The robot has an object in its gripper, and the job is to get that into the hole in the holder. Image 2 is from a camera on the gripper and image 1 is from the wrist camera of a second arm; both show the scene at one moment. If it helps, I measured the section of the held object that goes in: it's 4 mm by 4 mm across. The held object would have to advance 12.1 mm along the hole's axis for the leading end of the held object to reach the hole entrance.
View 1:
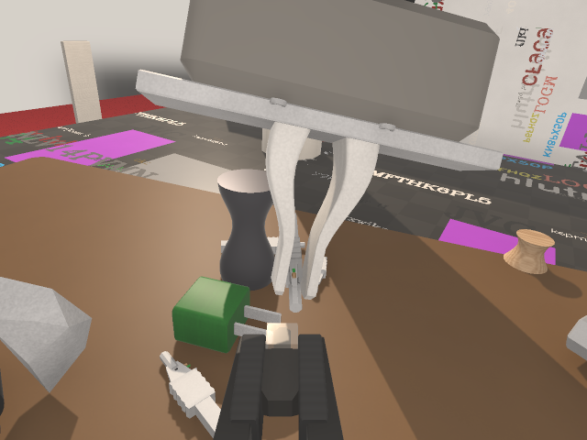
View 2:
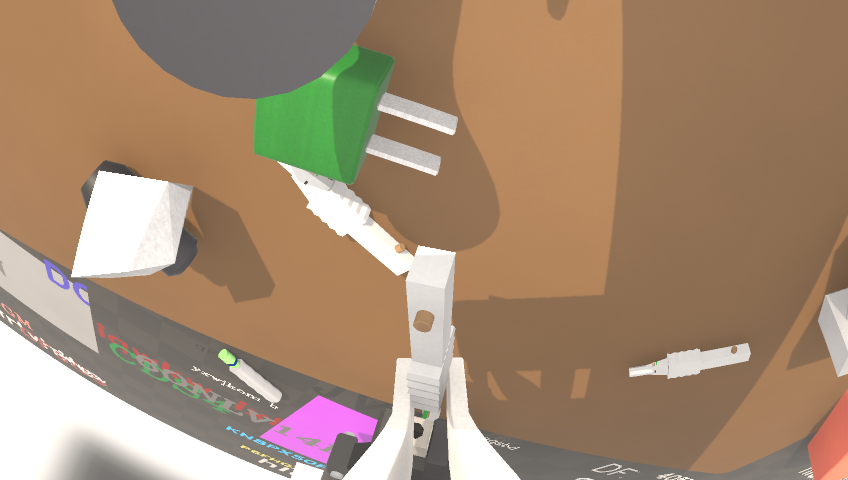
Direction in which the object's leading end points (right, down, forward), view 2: [0.01, 0.68, 0.73]
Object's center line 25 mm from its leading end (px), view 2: [431, 367]
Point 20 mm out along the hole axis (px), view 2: [416, 399]
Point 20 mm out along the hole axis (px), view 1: [284, 290]
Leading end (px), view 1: [295, 307]

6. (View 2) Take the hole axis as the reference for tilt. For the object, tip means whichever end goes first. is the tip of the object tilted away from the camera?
yes
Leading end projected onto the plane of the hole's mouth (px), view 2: [429, 430]

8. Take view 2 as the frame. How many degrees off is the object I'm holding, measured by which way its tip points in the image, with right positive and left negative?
3°

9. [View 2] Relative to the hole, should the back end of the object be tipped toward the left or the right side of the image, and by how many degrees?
Toward the right side, 3 degrees
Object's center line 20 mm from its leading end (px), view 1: [293, 269]
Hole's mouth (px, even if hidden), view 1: [282, 333]
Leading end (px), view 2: [431, 413]
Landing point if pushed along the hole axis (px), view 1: [296, 335]
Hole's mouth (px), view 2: [414, 430]
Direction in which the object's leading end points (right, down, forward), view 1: [0.04, 0.49, -0.87]

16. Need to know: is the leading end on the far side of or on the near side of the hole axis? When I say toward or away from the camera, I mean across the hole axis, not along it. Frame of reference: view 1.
Far side
